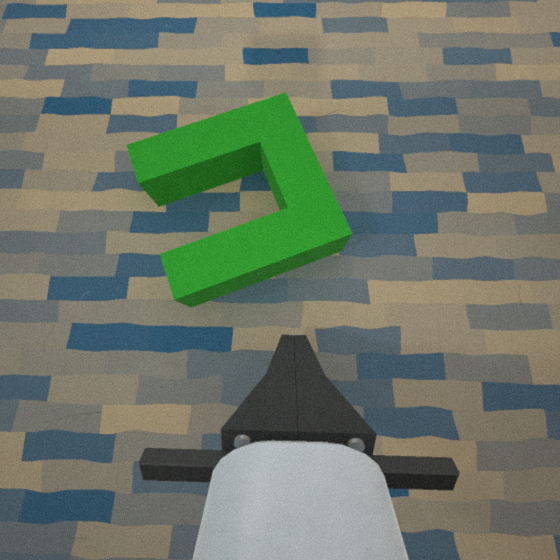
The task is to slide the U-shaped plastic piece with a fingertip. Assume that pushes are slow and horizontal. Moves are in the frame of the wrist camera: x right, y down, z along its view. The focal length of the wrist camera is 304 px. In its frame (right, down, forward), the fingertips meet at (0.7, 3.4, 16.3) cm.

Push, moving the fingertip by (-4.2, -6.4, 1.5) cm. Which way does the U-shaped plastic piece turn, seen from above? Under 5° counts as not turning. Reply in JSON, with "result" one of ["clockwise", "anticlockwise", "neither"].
{"result": "clockwise"}

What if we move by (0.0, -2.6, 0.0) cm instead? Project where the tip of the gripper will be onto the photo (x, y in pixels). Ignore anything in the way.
(293, 293)

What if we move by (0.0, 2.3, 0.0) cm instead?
(293, 386)
